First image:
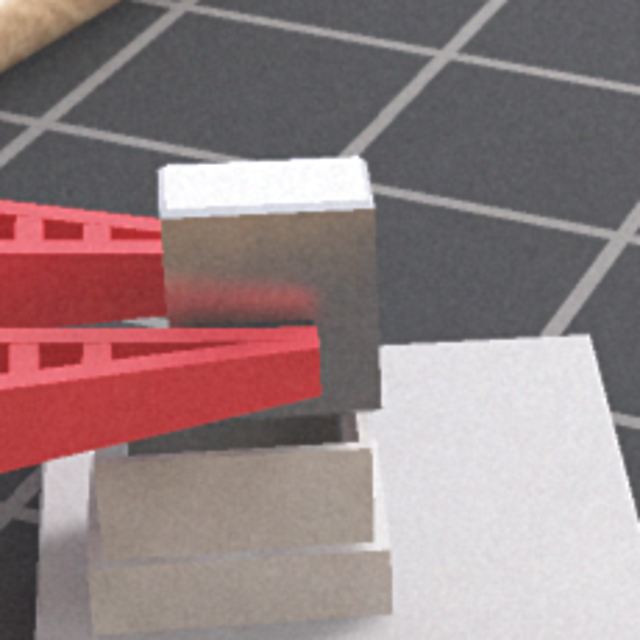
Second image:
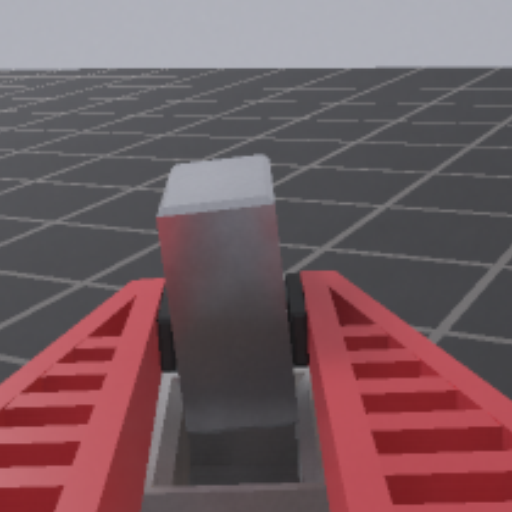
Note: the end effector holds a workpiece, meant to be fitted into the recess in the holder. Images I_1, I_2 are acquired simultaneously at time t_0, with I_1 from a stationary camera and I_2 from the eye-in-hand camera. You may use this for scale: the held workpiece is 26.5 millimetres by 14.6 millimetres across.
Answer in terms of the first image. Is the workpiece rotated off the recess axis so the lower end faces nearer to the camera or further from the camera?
Nearer

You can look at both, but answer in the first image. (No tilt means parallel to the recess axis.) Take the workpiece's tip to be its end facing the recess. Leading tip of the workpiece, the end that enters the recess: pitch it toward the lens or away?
Away

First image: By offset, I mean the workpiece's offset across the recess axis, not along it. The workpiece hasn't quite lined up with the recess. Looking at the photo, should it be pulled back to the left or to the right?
It should be pulled back to the left.

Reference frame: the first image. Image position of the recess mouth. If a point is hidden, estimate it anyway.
[231, 407]

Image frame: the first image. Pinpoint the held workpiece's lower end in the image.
[277, 395]

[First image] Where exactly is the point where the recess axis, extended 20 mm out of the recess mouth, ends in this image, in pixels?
[222, 276]

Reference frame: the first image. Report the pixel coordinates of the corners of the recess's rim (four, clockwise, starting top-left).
[121, 381], [335, 369], [343, 435], [121, 447]

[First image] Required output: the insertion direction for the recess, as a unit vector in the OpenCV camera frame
[-0.06, 0.83, 0.55]

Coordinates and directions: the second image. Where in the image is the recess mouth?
[237, 423]

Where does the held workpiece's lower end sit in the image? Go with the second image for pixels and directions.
[243, 389]

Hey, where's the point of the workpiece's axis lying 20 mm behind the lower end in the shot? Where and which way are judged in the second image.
[226, 255]

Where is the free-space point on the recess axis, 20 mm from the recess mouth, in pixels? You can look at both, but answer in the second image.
[228, 284]

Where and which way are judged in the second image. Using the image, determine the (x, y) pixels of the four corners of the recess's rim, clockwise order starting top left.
[183, 381], [293, 377], [303, 474], [169, 478]

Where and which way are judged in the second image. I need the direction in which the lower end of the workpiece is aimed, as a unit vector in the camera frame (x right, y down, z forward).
[0.13, 0.96, 0.23]

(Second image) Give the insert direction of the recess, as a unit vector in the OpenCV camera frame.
[0.08, 0.97, 0.24]

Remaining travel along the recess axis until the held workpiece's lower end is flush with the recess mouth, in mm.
2 mm

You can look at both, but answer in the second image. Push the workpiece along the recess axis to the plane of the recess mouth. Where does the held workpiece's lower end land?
[244, 403]

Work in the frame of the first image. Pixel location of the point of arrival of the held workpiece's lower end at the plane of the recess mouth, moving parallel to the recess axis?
[277, 408]

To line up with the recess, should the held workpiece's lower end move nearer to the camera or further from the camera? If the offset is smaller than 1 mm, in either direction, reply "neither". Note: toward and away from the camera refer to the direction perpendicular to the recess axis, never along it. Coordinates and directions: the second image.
Nearer
